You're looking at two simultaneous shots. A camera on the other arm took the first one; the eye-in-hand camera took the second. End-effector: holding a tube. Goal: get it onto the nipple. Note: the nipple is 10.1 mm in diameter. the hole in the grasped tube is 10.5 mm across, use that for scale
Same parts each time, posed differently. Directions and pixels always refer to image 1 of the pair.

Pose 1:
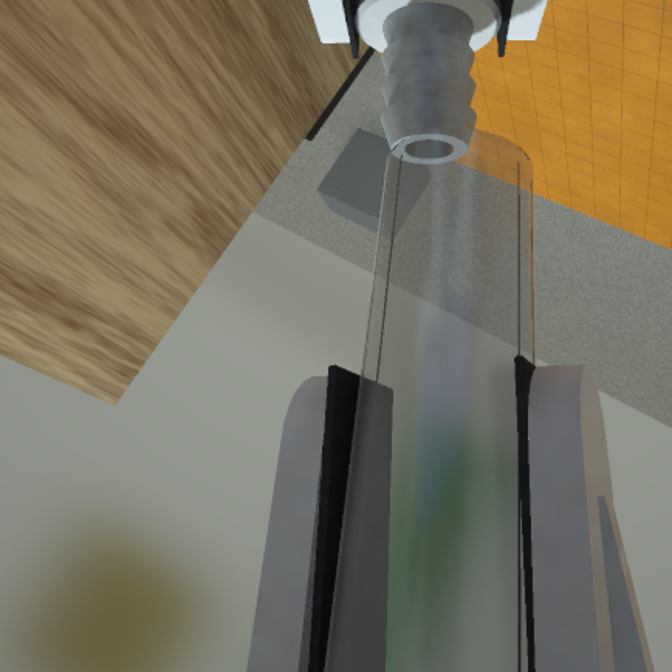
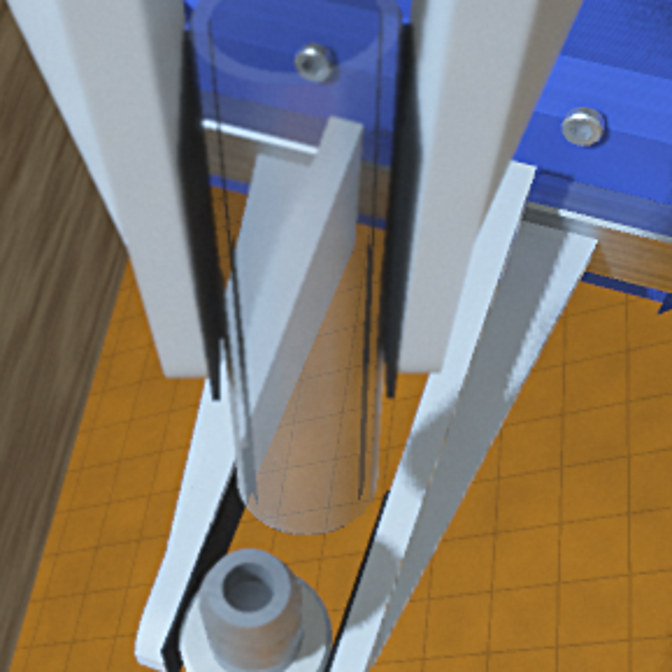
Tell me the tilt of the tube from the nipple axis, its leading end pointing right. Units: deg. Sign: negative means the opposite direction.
+4
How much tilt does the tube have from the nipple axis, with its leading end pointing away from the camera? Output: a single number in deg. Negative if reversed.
+11
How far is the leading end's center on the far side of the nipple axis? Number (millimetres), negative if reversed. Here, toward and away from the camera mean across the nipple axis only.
-9.7
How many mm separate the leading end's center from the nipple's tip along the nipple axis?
6.0 mm

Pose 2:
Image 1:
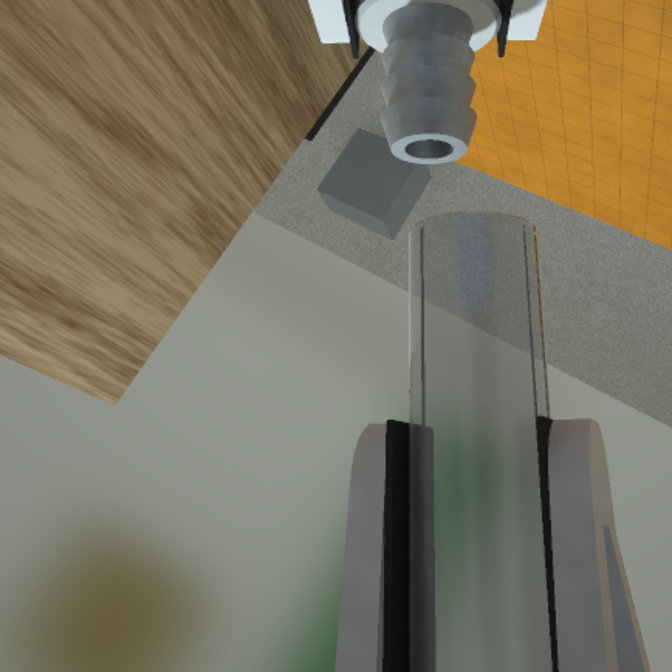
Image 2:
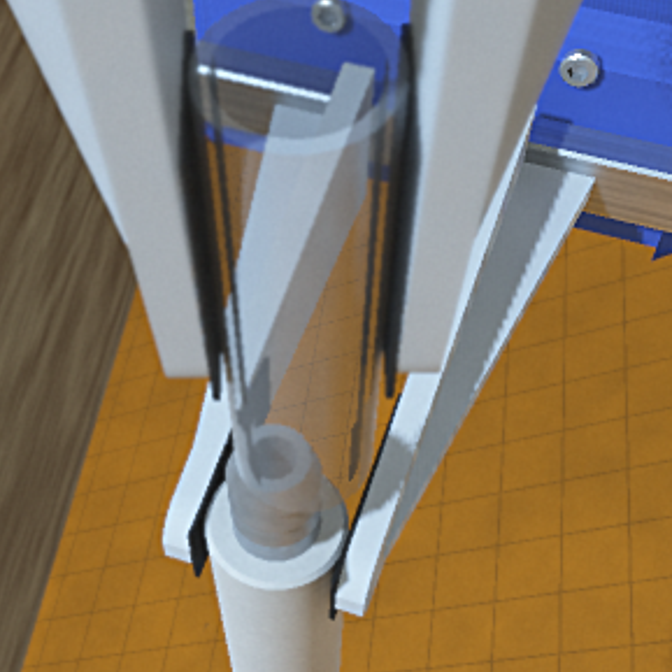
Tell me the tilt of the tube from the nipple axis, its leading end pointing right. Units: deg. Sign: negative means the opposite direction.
0
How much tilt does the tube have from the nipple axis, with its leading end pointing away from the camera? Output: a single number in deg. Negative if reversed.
0
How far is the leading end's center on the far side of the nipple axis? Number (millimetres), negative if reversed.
+2.8
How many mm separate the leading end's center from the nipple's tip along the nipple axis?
7.8 mm
